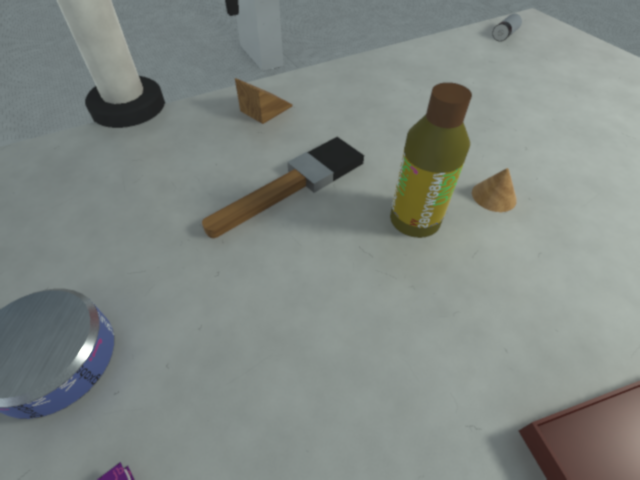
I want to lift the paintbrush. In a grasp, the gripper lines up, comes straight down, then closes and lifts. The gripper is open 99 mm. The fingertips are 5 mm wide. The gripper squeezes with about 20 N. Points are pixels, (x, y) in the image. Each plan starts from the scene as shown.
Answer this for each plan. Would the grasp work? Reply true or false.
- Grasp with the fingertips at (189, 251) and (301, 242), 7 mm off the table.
false
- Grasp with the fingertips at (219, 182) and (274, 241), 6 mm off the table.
true
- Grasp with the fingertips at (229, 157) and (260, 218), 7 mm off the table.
true
